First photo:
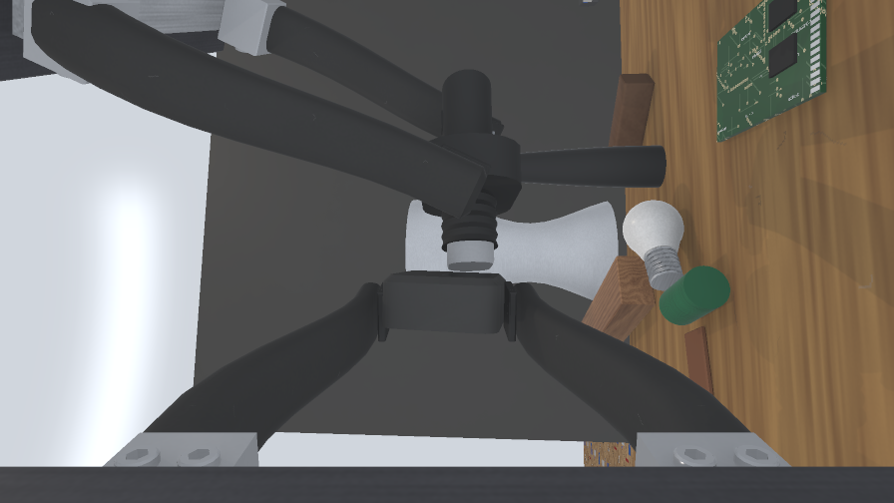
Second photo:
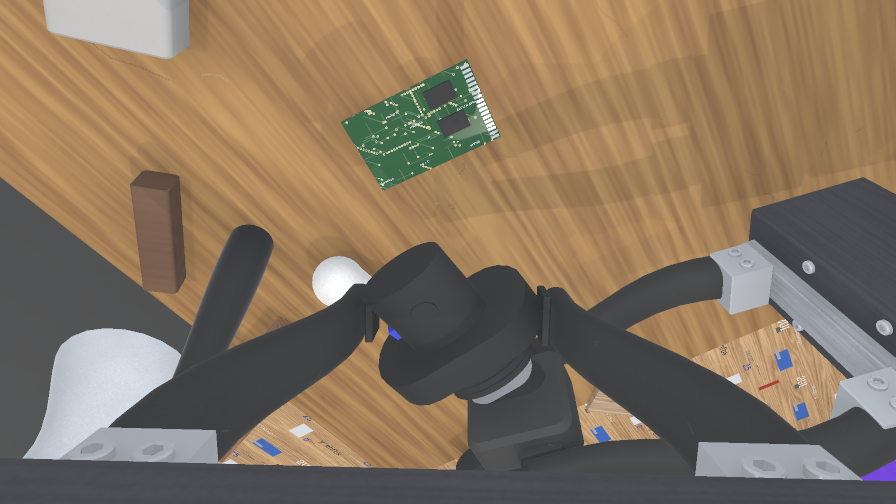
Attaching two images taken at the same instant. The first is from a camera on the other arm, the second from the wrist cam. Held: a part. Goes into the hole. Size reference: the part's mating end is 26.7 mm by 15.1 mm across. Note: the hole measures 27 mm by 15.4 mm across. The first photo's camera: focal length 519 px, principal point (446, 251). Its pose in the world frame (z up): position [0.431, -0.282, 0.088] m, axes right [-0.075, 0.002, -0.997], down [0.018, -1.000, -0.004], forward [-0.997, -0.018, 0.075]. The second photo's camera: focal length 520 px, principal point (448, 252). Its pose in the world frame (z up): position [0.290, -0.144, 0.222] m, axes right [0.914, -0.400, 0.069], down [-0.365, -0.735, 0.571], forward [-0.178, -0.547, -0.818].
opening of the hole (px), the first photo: (468, 274)
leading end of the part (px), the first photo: (469, 266)
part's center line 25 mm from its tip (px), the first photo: (468, 194)
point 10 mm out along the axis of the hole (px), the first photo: (469, 244)
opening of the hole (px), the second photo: (510, 381)
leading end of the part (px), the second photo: (501, 378)
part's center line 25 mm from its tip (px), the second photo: (465, 341)
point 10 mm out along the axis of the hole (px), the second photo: (500, 364)
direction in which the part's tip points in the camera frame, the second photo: [0.55, 0.65, 0.53]
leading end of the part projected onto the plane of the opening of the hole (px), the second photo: (503, 383)
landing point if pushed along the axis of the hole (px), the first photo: (469, 274)
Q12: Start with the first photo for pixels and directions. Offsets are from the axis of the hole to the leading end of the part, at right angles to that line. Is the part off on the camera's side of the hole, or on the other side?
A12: the other side
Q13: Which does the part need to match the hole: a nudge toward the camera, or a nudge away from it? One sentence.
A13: It needs a nudge toward the camera.
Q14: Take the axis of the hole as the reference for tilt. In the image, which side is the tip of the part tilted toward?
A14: Right
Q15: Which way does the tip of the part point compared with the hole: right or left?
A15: Right
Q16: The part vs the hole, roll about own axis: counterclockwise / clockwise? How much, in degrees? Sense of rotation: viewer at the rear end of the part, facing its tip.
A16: 10 degrees counterclockwise
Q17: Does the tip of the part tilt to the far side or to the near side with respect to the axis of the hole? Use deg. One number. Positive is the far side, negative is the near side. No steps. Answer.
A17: -9
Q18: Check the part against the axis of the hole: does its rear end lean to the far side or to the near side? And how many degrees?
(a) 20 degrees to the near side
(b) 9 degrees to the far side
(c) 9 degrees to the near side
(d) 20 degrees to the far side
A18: b
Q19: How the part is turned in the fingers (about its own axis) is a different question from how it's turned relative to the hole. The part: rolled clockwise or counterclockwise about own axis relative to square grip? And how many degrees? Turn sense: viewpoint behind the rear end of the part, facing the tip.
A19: 12 degrees counterclockwise
